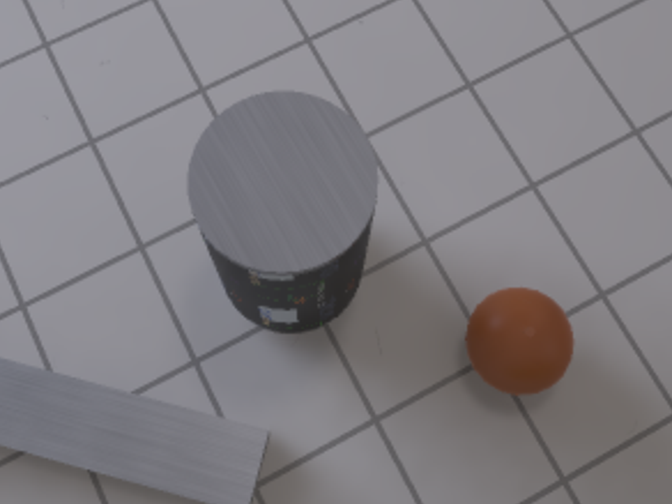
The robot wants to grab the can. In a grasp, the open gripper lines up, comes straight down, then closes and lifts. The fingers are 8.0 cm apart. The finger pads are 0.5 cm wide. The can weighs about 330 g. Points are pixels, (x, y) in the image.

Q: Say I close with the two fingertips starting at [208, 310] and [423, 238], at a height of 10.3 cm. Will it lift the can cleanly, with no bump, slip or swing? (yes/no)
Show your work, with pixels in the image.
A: Way in: clear.
The fingers overlap it by 1.9 cm from their tips.
They meet a corner or a slope.
That's too steep for friction to hold.
Answer: no
